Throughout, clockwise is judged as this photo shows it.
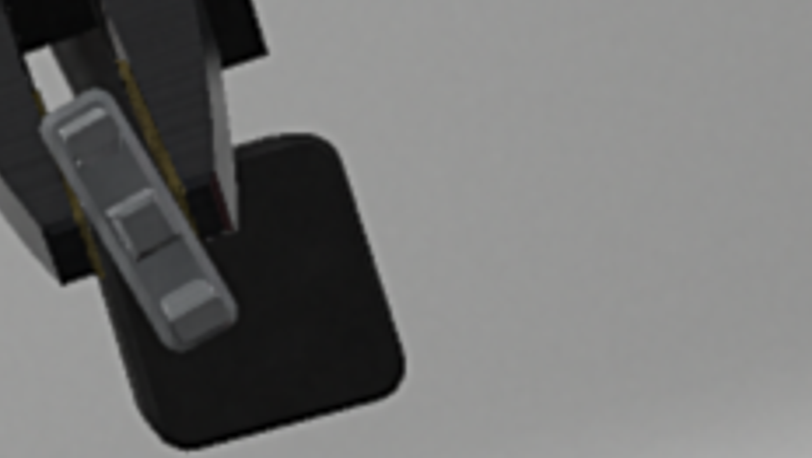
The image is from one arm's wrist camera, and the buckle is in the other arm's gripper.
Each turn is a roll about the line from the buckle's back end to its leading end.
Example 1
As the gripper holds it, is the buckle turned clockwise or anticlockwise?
Anticlockwise
